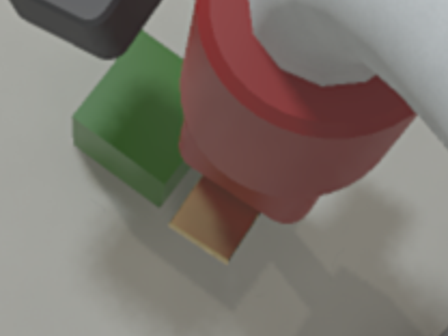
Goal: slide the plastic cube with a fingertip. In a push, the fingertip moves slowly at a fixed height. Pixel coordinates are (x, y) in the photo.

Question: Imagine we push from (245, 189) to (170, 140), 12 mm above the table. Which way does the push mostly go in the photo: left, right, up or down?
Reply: left

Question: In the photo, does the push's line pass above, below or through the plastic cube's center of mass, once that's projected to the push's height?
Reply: Through it

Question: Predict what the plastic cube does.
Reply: It slides along with almost no turn.
